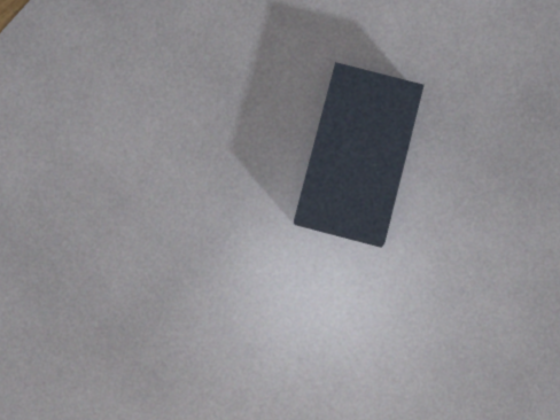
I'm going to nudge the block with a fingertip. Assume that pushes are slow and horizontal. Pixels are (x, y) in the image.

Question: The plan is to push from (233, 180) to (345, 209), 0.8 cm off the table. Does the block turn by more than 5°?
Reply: Yes.

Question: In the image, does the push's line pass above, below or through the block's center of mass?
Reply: Below it

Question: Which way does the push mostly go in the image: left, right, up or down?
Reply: right
